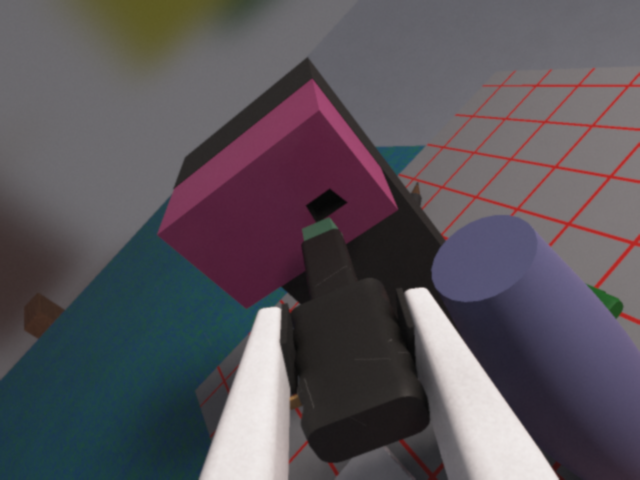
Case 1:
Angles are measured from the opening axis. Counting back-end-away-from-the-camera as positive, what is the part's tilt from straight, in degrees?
-2 degrees

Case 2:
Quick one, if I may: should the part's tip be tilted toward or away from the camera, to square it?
Toward

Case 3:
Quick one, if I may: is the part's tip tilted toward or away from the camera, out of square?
Away

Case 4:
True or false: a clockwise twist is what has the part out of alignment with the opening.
True

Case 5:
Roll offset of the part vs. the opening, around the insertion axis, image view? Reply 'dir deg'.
cw 15

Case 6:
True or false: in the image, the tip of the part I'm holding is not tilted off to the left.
False

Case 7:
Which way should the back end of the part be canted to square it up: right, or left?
It should be canted left.

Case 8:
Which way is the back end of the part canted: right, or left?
It's canted right.

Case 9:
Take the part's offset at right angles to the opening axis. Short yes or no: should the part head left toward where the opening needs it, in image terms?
No

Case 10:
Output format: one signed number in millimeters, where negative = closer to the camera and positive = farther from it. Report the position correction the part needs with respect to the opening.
-7.5

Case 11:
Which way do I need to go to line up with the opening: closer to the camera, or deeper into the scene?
Closer to the camera.
